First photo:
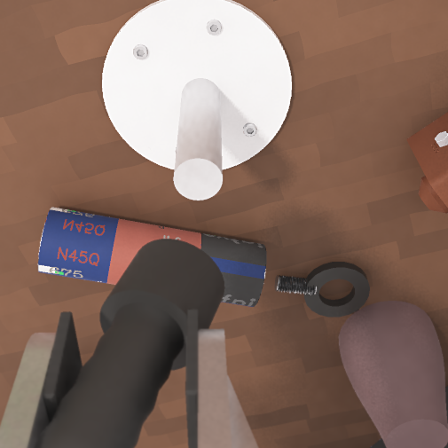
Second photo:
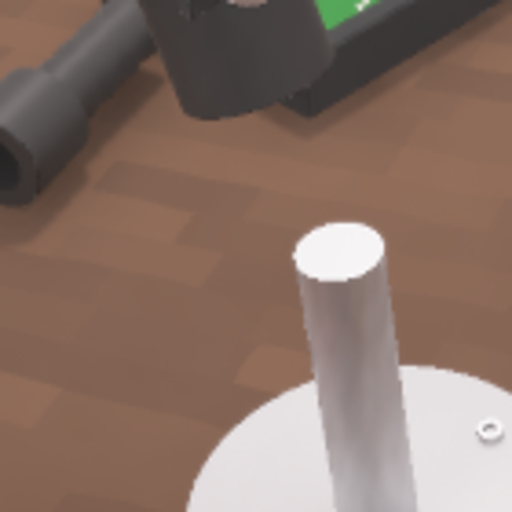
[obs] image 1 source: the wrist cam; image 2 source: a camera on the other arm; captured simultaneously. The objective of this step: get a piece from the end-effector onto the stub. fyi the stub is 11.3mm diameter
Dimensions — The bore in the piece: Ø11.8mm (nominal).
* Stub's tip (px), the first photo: x=198, y=179
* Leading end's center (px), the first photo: x=178, y=277
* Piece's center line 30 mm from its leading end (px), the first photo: x=115, y=391
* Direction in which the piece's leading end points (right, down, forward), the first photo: [0.28, -0.53, 0.80]
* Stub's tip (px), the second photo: x=339, y=251
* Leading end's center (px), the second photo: x=259, y=81
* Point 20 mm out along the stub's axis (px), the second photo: x=320, y=122
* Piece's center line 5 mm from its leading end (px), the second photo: x=244, y=43
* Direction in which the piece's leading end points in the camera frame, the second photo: [0.32, 0.90, 0.31]
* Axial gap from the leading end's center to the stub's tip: 28 mm
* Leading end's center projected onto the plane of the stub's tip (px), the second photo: x=289, y=265
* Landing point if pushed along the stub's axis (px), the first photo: x=184, y=200
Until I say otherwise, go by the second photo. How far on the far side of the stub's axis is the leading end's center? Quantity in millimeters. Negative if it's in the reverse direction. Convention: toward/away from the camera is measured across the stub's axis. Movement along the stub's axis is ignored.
-1
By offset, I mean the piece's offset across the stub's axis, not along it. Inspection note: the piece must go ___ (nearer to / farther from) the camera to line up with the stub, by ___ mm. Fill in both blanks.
Farther from, 1 mm
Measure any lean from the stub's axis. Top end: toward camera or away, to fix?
toward
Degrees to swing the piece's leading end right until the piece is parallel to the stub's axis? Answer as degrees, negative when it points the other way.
-12
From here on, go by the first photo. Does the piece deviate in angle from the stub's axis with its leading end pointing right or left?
Right
